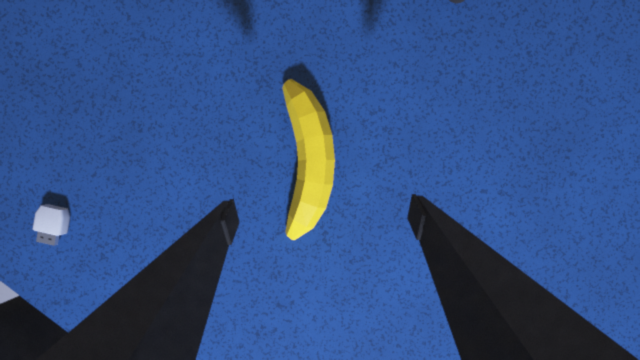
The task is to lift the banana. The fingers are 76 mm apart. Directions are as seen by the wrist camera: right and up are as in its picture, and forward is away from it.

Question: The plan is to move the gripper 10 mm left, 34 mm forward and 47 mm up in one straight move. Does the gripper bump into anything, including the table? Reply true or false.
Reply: false

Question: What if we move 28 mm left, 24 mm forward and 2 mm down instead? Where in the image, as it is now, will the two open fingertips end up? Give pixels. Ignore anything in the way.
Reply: (198, 209) and (340, 205)

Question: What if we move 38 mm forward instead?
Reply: (257, 203) and (387, 199)

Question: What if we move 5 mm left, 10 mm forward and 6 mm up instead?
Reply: (232, 195) and (391, 191)

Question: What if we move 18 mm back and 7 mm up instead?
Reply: (222, 198) and (425, 192)
